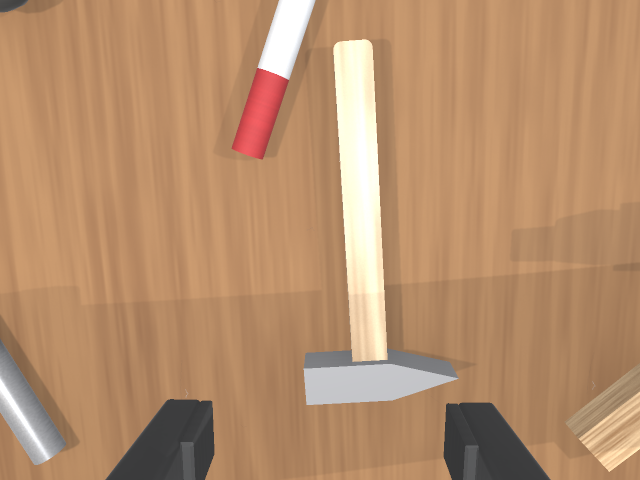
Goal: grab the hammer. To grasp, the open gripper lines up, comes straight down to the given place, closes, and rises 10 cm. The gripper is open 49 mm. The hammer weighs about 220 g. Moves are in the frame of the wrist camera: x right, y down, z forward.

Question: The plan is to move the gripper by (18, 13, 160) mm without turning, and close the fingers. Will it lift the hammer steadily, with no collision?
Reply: Yes.
